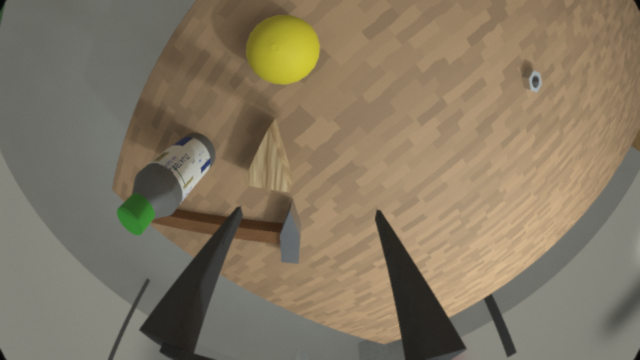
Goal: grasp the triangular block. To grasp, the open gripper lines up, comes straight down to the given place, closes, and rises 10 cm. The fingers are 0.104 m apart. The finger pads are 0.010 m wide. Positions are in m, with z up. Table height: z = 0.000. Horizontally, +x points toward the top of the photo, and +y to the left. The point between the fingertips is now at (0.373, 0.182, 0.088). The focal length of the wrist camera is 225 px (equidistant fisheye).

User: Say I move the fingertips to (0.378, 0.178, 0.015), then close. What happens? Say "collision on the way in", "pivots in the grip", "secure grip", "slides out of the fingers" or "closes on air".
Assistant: collision on the way in

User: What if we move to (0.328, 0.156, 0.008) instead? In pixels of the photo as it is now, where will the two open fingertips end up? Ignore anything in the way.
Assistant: (290, 199) and (379, 201)

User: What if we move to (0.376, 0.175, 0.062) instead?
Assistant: (258, 190) and (378, 193)
